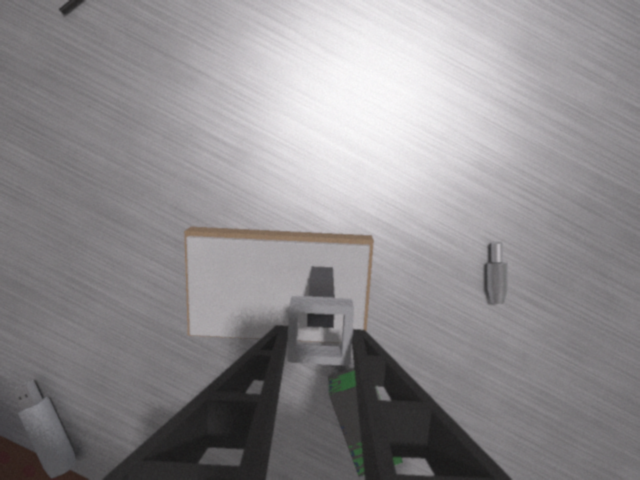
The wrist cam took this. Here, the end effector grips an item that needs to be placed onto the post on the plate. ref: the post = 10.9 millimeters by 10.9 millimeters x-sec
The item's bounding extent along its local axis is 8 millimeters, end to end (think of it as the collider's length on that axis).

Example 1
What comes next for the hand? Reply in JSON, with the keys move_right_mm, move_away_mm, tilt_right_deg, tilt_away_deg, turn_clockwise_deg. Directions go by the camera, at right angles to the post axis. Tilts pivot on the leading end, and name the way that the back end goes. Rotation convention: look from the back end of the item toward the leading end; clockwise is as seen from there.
{"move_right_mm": 0.1, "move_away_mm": -1.1, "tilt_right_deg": 0, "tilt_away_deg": 0, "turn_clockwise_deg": 0}
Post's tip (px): (320, 315)
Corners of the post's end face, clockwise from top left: (307, 301), (335, 303), (333, 328), (306, 326)
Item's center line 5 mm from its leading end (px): (320, 331)
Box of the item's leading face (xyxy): [289, 295, 352, 354]
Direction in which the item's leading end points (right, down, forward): [0.02, -0.24, 0.97]
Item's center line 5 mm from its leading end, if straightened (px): (320, 331)
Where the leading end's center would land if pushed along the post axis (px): (320, 317)
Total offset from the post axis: 1 mm
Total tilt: 0.3°
